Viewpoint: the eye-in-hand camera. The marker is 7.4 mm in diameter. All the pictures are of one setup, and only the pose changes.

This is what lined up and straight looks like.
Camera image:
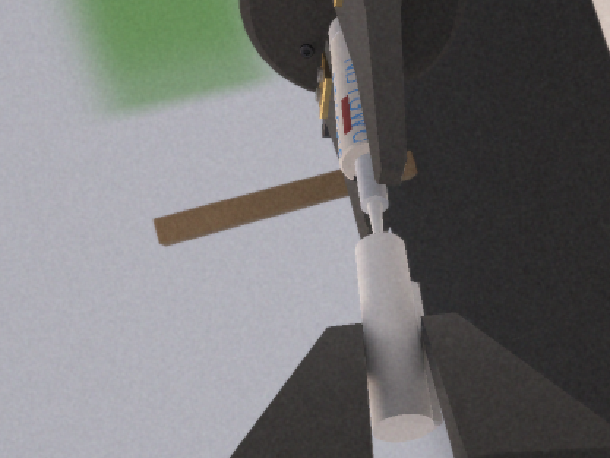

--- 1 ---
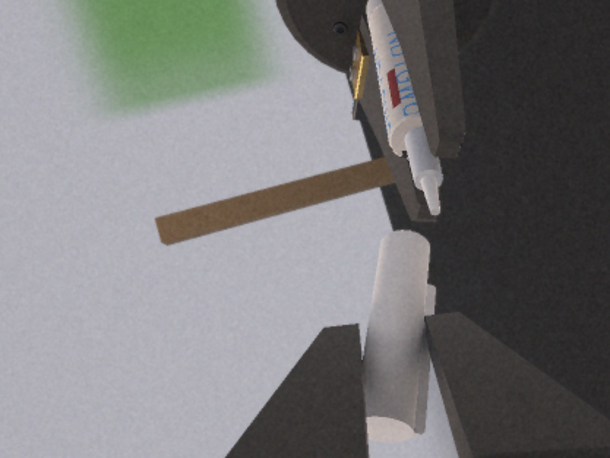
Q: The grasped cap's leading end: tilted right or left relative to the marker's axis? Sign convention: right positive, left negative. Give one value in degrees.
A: 12.8
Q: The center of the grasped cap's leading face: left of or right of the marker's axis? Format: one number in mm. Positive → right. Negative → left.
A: -8
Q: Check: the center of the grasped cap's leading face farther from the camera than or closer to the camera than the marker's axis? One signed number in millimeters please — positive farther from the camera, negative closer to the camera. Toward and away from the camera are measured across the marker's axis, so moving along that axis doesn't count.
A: 8
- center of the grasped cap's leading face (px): (405, 245)
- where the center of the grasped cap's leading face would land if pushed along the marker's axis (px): (404, 240)
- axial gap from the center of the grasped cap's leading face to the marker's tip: 1 mm

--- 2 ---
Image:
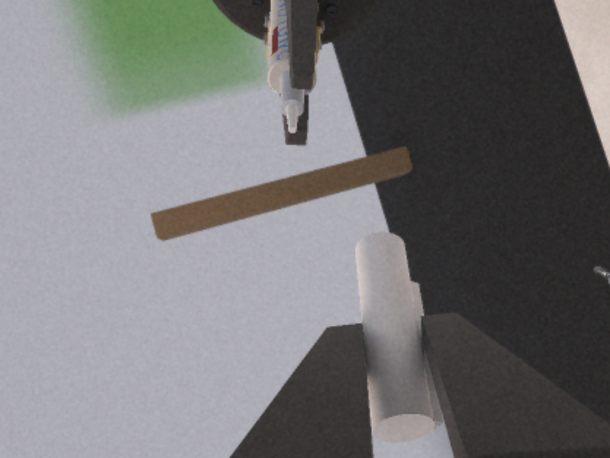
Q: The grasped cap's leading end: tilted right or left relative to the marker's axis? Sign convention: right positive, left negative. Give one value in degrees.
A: -0.1
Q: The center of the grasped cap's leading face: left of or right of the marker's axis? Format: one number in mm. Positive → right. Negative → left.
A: 20
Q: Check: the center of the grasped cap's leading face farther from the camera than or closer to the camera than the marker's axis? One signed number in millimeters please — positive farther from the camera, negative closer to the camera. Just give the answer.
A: -5
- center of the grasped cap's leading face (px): (379, 247)
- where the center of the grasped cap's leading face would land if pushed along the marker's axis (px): (362, 112)
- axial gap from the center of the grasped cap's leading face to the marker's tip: 50 mm

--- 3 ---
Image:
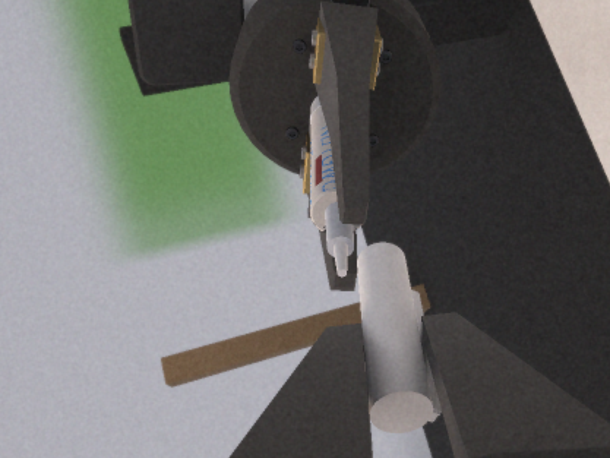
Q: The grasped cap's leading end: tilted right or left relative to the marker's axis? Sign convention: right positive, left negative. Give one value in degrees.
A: 0.2
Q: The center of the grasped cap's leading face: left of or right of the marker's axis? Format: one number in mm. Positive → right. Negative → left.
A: 9
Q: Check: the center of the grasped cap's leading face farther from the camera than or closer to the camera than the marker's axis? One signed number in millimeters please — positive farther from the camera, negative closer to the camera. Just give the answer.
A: -3
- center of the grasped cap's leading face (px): (381, 261)
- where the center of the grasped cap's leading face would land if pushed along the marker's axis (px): (381, 259)
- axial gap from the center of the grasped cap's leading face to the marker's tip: 0 mm

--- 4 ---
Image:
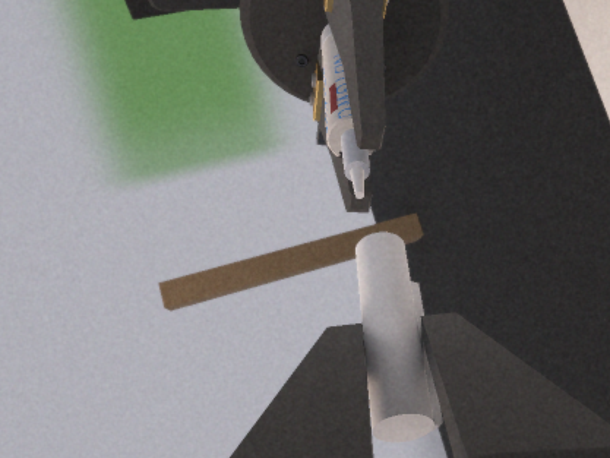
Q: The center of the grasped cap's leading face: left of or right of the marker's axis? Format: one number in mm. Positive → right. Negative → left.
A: 3
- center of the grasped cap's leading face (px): (380, 247)
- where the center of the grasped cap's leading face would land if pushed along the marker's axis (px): (372, 194)
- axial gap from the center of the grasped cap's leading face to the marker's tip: 19 mm

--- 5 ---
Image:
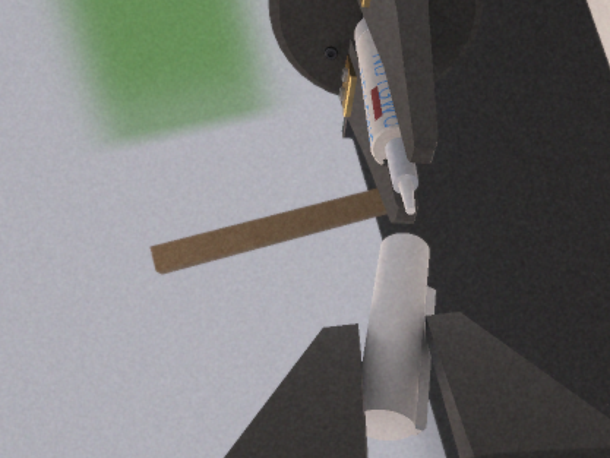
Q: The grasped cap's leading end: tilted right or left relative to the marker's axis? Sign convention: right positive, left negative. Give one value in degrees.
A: 12.2
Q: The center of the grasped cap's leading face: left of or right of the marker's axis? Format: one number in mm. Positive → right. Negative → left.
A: -3
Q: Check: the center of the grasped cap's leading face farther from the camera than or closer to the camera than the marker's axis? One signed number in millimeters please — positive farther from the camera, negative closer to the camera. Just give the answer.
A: -1
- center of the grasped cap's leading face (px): (405, 249)
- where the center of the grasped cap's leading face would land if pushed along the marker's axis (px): (398, 210)
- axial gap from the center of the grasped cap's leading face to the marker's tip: 13 mm

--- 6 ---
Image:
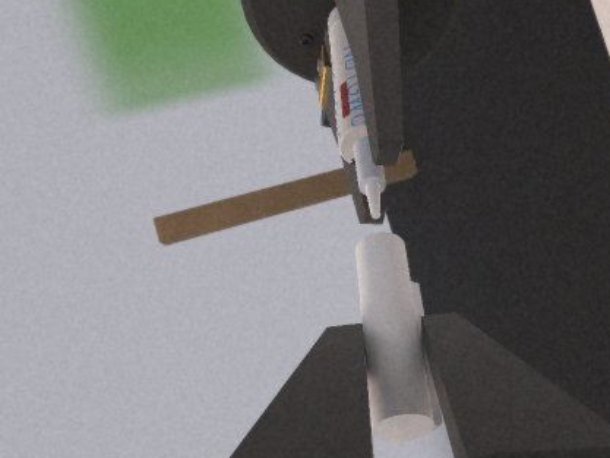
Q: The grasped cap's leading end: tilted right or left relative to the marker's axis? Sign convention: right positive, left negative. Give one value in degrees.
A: 0.0
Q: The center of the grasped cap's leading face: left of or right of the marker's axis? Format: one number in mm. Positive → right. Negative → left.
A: 0
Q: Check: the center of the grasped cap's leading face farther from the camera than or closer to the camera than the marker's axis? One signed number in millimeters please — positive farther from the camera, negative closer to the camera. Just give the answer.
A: 0
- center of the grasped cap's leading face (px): (380, 247)
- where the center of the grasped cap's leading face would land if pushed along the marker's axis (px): (376, 215)
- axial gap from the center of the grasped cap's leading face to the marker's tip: 10 mm

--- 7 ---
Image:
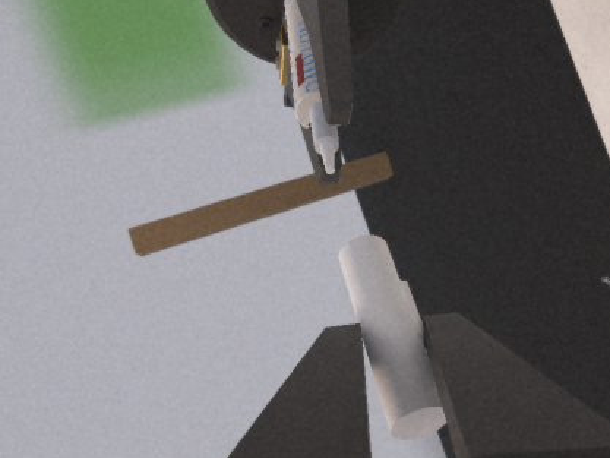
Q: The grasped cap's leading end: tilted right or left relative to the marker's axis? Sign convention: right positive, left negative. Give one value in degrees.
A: -6.7
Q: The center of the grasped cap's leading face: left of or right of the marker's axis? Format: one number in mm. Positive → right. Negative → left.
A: 5
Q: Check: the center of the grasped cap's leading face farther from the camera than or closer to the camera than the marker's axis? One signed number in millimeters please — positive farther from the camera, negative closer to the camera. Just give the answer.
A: 0
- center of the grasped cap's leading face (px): (362, 251)
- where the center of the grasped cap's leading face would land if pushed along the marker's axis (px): (348, 167)
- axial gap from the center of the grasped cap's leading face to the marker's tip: 28 mm
